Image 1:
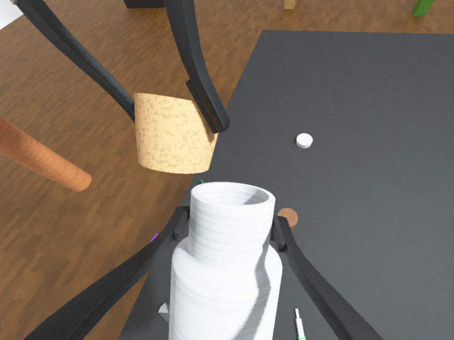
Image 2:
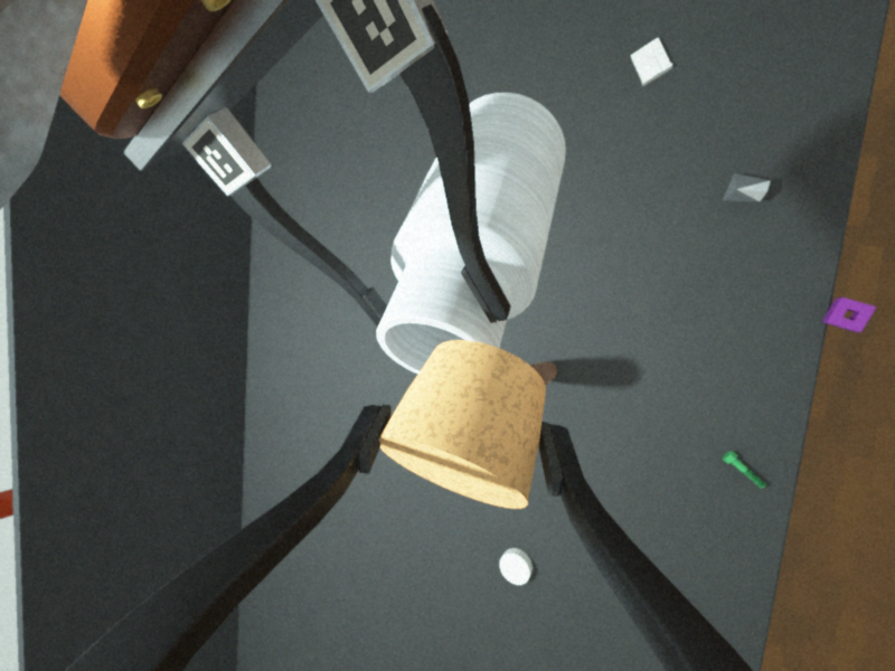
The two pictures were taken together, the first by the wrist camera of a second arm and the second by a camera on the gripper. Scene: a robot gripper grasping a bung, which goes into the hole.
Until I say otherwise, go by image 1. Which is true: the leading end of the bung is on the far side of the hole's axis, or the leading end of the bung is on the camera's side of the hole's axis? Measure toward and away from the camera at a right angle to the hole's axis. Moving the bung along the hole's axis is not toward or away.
Camera's side
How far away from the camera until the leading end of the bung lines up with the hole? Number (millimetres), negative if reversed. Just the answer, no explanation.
1
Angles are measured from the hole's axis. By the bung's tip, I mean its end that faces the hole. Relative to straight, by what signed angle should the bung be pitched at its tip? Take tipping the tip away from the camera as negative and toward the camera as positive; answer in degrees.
+4°
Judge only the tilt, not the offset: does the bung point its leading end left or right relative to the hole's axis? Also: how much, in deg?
4 degrees left
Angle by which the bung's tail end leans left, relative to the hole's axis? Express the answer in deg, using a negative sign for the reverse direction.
-4
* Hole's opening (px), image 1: (233, 192)
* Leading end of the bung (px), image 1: (175, 163)
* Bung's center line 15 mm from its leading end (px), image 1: (178, 128)
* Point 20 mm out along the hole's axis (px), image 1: (237, 148)
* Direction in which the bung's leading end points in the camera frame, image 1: [-0.15, 0.96, 0.23]
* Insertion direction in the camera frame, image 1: [-0.08, 0.98, 0.17]
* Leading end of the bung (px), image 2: (487, 375)
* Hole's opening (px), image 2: (434, 354)
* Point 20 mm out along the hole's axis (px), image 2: (413, 413)
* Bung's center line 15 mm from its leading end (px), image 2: (466, 430)
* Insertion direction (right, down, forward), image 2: [0.28, -0.82, 0.50]
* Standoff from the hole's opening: 12 mm
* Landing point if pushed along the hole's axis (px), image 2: (497, 336)
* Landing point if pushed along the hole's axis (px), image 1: (174, 189)
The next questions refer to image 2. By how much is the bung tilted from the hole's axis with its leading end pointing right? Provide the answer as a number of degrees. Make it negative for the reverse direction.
5
